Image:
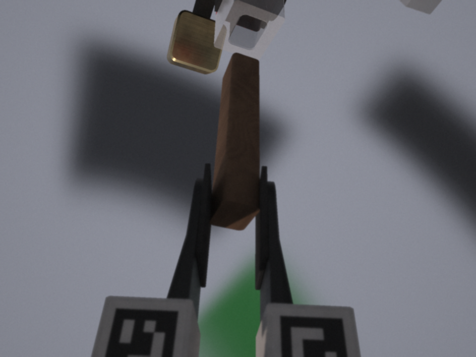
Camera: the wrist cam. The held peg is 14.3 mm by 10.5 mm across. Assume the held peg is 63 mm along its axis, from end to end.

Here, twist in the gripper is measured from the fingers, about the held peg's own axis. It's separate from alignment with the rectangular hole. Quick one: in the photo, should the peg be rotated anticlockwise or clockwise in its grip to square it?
It should be rotated anticlockwise in its grip.
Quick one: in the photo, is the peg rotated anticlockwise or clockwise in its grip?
It's rotated clockwise in its grip.
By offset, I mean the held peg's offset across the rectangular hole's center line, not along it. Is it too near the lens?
Yes
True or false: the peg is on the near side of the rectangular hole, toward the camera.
True
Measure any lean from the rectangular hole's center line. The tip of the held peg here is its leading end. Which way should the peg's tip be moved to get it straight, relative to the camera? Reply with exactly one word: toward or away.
toward
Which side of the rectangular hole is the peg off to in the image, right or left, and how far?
Left, 2.6 mm
